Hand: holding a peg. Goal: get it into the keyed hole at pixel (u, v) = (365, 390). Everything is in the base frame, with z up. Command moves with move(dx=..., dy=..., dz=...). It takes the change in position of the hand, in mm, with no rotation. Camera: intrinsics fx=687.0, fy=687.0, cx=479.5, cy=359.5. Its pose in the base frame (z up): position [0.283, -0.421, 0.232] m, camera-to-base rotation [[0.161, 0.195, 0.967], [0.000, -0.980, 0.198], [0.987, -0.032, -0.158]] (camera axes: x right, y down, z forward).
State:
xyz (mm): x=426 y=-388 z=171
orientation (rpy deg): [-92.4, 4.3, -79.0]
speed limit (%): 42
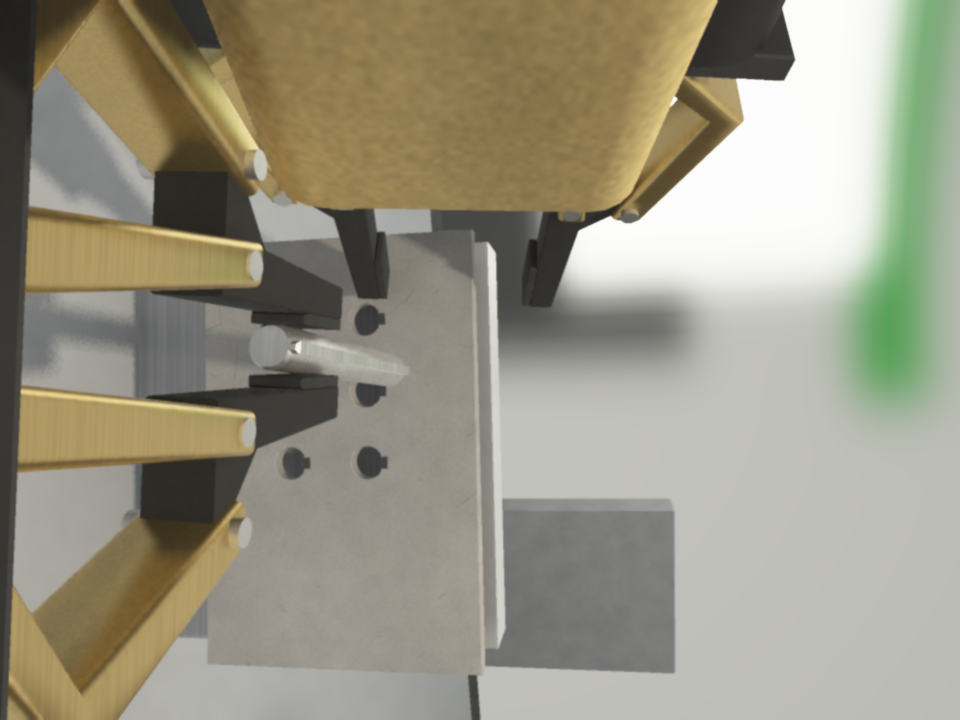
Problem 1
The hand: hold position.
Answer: move(dx=0, dy=0, dz=0)
